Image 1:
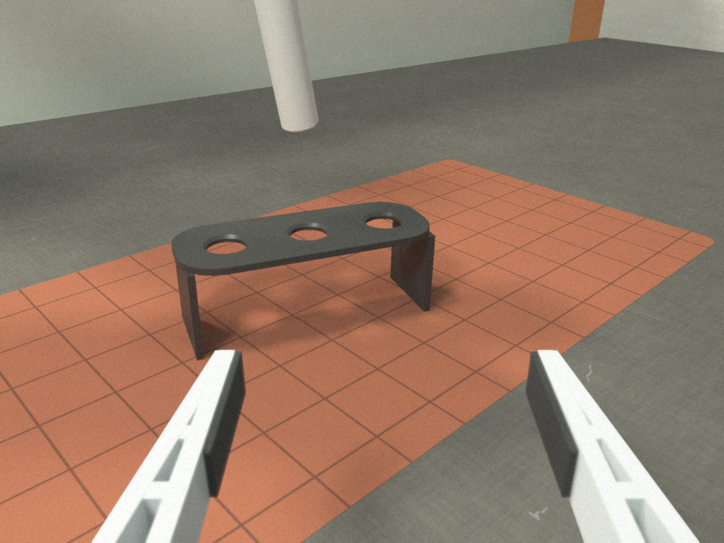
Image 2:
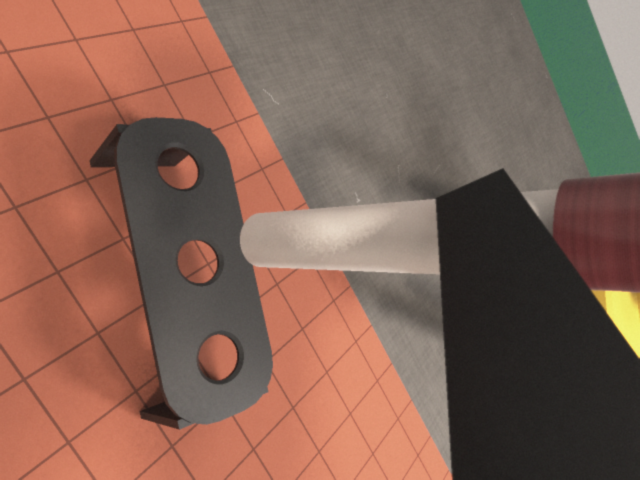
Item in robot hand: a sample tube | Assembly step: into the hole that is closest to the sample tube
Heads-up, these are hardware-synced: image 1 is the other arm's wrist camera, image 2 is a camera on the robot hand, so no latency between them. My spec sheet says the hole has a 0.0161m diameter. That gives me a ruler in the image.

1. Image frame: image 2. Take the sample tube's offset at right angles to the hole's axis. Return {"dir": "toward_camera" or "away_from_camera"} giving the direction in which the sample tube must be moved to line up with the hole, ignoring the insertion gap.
{"dir": "away_from_camera"}
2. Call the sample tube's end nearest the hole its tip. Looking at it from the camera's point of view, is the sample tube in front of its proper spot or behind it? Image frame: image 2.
front
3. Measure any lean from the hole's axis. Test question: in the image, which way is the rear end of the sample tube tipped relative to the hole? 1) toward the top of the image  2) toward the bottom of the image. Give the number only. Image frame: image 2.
2
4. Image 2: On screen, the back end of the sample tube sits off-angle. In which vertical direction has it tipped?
Down
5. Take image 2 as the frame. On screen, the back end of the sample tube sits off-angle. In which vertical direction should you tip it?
Up
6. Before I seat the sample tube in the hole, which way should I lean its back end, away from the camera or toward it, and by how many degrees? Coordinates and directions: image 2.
Toward the camera, by 4 degrees.
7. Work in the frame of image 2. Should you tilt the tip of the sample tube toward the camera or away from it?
away
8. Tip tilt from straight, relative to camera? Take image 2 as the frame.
4° toward the camera.
